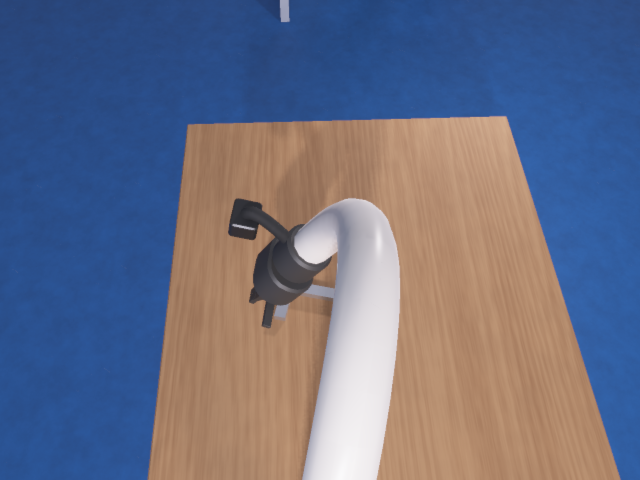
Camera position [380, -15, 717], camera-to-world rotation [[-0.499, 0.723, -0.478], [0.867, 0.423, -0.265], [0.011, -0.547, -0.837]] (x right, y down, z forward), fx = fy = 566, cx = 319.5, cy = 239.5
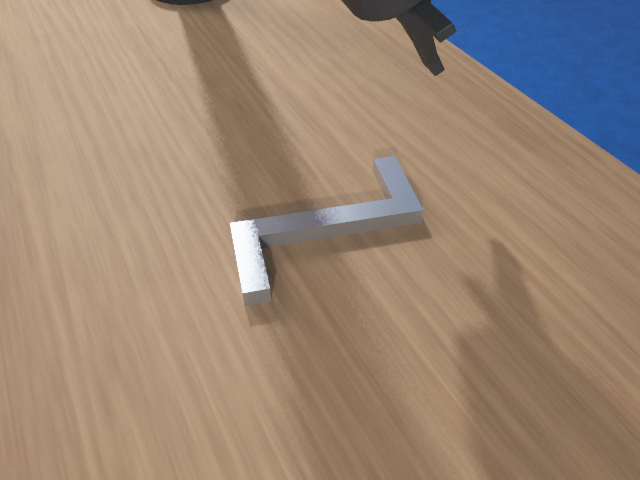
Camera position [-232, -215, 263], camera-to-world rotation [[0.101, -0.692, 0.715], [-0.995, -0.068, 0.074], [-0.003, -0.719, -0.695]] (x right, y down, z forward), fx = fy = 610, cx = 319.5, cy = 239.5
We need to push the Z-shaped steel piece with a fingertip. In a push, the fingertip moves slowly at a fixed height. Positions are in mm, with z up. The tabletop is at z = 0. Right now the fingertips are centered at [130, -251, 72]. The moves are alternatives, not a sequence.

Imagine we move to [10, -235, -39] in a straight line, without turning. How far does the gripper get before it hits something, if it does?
About 88 mm

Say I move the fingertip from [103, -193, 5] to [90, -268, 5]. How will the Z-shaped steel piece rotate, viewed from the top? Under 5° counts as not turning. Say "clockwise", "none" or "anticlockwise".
clockwise

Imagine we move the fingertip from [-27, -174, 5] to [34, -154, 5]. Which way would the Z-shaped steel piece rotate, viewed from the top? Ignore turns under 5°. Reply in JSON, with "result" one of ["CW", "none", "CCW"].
{"result": "CW"}

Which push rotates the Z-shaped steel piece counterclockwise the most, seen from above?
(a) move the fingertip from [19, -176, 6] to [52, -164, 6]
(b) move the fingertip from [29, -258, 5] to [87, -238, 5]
(b)

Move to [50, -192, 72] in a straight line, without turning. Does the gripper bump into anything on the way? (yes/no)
no

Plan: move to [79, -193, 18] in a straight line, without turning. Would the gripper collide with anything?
No

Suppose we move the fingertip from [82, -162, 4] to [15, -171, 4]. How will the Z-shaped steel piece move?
It slides, and turns counterclockwise by about 30° (seen from above).

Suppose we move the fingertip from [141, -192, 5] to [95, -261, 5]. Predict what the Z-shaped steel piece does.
It slides, and turns clockwise by about 20° (seen from above).

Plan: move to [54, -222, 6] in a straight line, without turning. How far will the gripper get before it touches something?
About 96 mm

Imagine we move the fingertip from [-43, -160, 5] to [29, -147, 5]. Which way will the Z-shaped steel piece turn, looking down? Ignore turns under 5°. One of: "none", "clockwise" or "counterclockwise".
clockwise

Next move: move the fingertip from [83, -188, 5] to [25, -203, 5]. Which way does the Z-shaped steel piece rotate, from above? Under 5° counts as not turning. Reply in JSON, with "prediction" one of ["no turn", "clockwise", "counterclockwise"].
{"prediction": "clockwise"}

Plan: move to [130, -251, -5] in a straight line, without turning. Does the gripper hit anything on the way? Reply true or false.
true

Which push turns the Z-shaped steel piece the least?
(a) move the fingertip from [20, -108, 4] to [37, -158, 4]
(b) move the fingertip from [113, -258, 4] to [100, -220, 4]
(a)
